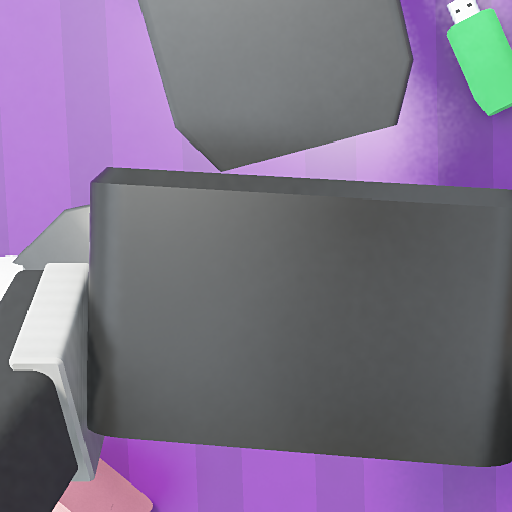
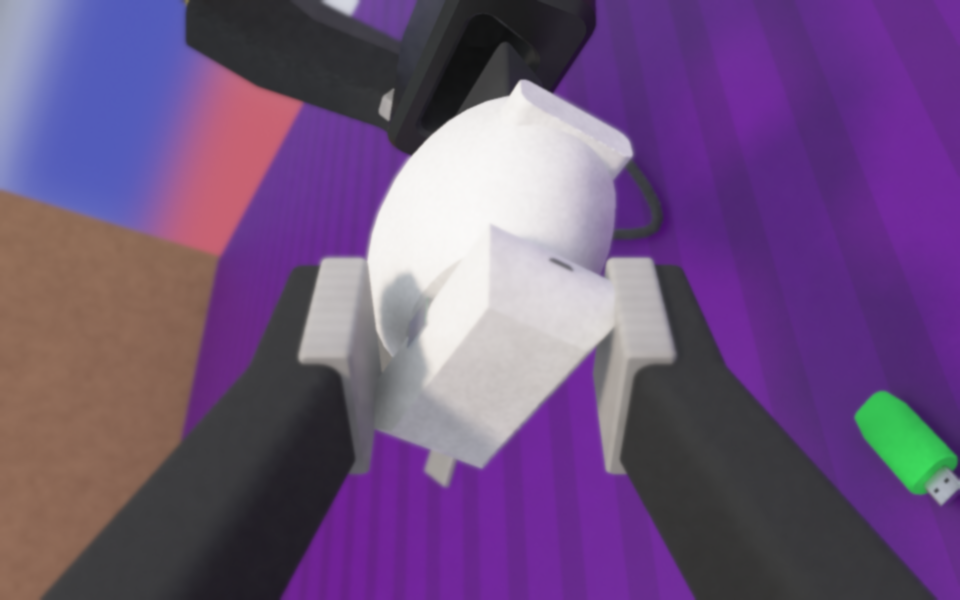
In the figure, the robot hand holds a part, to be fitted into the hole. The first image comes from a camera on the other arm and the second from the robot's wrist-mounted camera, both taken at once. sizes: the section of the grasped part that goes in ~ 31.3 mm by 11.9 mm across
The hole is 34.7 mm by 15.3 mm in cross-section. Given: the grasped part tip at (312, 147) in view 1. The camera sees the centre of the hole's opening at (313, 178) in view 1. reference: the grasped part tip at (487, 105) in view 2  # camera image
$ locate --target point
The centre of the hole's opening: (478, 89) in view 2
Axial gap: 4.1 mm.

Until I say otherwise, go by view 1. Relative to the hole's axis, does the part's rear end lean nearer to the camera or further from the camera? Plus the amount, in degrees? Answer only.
nearer, 3°

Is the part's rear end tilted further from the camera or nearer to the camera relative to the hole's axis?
nearer

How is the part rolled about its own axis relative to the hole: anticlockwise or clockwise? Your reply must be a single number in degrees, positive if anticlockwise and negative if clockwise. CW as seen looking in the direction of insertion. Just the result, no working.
-7

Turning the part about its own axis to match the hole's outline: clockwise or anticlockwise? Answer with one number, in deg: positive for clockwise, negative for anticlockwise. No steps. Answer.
-7

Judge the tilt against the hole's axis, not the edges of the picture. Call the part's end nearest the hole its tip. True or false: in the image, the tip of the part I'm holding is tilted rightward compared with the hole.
True

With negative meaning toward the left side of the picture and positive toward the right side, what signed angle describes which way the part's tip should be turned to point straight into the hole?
-18°

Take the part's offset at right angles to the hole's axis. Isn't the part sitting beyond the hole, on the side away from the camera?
Yes

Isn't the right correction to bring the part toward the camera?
Yes

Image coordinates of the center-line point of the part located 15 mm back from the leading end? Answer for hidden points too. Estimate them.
(281, 31)

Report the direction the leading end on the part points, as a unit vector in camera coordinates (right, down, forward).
[0.26, 0.95, 0.20]

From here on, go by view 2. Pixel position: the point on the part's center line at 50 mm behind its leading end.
(486, 255)

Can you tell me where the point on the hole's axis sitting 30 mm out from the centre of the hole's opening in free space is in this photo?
(469, 205)

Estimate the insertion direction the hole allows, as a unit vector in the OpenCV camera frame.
[0.05, -0.85, 0.52]

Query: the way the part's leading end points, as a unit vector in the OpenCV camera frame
[0.01, -0.65, 0.76]

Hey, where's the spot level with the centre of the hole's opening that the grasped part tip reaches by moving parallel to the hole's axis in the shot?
(488, 90)

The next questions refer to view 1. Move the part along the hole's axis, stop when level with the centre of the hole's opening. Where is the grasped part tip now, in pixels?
(310, 178)

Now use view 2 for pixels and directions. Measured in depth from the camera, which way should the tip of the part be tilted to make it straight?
Toward the camera

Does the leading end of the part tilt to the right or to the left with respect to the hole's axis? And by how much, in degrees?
left, 1°
